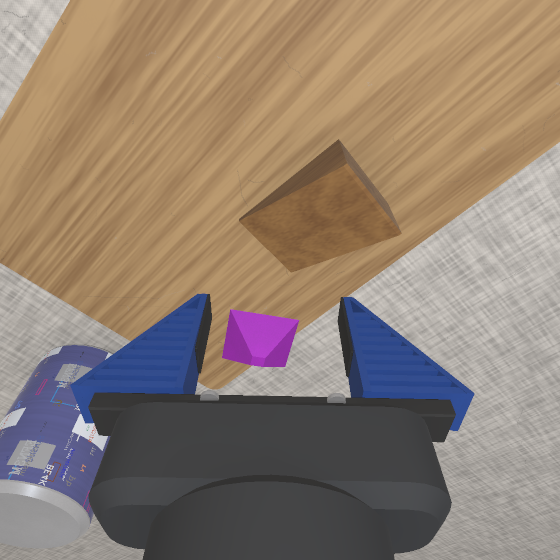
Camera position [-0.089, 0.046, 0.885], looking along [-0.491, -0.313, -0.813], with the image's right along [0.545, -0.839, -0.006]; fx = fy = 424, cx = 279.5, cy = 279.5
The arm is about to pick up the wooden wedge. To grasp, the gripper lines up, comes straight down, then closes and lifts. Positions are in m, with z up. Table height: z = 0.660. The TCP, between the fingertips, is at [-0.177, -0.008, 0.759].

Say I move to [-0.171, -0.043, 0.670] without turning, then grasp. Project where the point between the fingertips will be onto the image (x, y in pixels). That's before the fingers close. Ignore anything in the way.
[334, 227]

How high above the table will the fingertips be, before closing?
0.010 m

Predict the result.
A finger hits the wooden wedge on the way in.

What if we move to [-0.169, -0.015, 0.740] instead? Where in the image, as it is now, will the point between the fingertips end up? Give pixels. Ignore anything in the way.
[300, 274]

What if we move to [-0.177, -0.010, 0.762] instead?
[278, 314]

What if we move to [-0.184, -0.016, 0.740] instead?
[282, 296]

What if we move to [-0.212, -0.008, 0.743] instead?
[234, 335]
